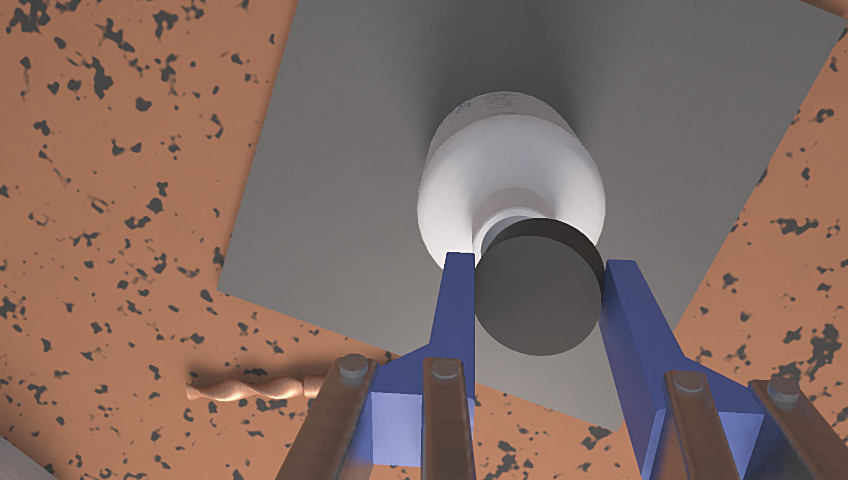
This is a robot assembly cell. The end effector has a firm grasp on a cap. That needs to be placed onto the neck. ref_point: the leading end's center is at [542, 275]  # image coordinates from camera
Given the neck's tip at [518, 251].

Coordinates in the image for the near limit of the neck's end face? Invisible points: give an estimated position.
[508, 210]
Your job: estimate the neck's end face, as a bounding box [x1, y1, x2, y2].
[474, 209, 562, 291]
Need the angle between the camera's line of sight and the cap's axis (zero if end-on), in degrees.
24°
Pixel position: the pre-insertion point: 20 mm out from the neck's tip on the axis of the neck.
[524, 283]
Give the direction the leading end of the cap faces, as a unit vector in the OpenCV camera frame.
[0.30, -0.34, 0.89]
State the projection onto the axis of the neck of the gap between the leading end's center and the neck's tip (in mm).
14.4 mm
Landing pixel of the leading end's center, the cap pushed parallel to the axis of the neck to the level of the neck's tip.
[536, 252]
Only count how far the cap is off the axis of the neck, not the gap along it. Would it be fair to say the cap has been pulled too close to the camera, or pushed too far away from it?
pushed
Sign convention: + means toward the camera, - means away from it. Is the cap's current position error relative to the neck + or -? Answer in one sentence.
The error is -.
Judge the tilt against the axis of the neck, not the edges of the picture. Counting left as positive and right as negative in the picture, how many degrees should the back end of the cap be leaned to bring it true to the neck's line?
-14°
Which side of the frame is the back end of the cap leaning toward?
Left
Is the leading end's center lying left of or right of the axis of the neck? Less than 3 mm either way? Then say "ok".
Right
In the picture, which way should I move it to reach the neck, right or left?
left
